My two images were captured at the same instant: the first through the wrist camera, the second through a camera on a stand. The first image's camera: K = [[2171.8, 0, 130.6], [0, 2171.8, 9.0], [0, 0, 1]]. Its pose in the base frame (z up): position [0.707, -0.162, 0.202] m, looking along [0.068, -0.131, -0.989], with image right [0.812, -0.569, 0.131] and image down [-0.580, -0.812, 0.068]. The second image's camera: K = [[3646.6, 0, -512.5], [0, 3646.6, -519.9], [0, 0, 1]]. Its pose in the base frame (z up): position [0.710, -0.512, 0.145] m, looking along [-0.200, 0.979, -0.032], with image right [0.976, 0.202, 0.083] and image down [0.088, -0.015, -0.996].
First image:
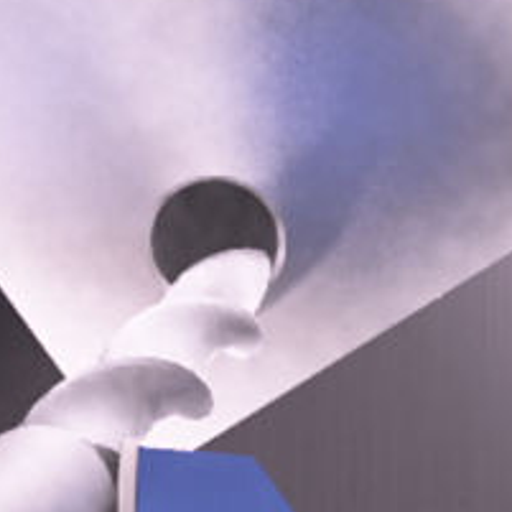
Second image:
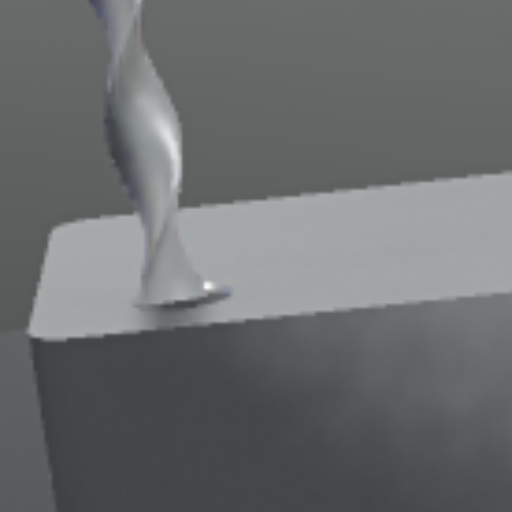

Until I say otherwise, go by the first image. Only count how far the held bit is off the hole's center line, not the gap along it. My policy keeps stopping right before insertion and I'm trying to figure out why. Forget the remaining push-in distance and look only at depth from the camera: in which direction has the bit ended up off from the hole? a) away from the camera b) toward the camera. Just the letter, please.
a
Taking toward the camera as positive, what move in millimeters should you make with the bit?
3 mm
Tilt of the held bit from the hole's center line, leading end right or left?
right
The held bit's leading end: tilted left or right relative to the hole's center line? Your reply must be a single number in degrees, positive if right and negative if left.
9
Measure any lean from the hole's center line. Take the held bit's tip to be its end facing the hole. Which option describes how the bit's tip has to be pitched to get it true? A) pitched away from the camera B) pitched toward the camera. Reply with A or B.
B
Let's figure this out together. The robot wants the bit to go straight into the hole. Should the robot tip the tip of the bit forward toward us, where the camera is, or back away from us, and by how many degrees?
Forward toward us, 8 degrees.
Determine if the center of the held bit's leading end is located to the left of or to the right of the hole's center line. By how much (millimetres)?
2 mm right
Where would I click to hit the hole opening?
(214, 243)
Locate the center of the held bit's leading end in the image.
(238, 294)
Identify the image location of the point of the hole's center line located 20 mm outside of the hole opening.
(203, 359)
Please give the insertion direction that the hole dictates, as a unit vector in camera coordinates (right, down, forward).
[0.07, -0.20, 0.98]
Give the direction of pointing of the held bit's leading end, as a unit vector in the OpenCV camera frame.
[0.22, -0.05, 0.97]
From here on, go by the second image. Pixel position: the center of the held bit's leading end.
(174, 301)
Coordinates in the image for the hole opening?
(181, 297)
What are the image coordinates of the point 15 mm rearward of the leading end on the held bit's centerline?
(141, 124)
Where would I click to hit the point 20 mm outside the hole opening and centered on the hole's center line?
(145, 66)
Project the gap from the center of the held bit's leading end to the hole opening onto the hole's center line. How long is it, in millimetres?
0 mm
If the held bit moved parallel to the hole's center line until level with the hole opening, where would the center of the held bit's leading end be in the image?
(175, 307)
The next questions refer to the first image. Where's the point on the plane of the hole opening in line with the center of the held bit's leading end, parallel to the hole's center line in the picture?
(238, 291)
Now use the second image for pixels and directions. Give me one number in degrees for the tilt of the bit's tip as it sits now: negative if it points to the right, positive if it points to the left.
-2°
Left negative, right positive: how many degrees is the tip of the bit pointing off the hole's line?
2°
